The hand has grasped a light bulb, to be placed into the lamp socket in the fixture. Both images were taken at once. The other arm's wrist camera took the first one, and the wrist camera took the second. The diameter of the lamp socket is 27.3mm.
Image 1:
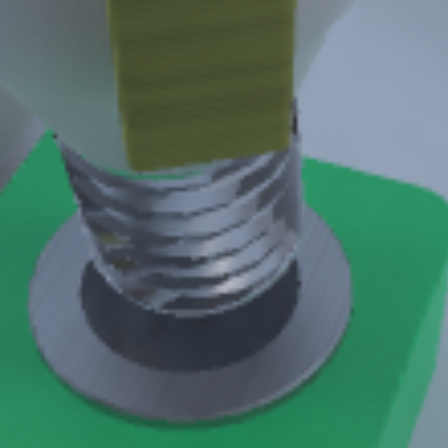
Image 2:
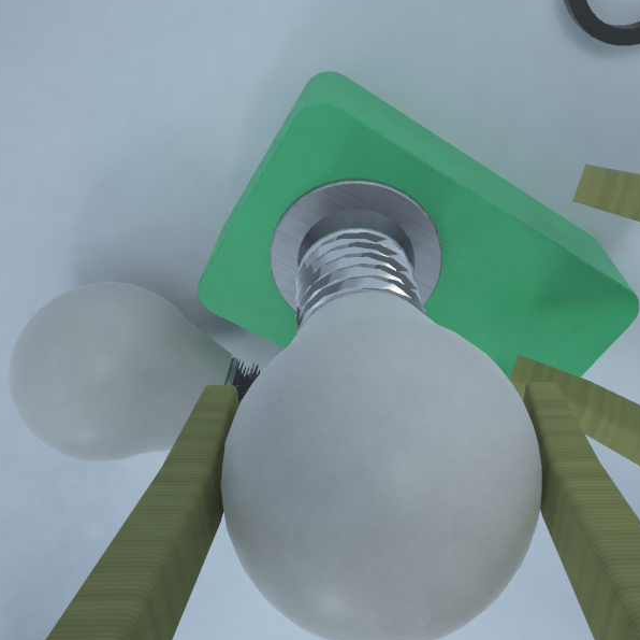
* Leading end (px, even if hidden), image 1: (197, 230)
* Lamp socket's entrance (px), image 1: (190, 282)
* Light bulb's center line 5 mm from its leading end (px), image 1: (192, 204)
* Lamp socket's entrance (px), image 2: (356, 263)
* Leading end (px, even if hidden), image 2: (354, 276)
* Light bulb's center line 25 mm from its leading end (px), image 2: (364, 346)
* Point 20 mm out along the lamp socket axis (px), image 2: (355, 308)
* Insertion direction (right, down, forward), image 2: [-0.04, -0.48, 0.87]
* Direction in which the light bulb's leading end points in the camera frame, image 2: [-0.13, -0.53, 0.84]
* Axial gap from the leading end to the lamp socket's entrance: 9.0 mm
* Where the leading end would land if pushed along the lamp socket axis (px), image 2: (355, 257)
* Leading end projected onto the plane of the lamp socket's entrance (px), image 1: (201, 279)

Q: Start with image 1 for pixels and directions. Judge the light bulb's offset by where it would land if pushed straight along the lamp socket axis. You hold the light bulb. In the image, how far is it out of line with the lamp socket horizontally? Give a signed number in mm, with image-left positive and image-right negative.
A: -1.4 mm

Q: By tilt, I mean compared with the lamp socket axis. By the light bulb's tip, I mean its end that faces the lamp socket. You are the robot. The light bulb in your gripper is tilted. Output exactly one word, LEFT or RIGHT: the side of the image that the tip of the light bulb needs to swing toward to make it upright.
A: LEFT

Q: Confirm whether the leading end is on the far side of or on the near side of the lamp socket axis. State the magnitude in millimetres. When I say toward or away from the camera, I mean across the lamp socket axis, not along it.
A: 0.5 mm to the far side

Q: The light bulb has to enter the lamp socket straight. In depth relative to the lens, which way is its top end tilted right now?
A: Toward the lens

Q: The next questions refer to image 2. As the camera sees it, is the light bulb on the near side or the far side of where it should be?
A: the near side

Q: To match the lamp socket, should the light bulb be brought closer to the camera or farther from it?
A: Farther
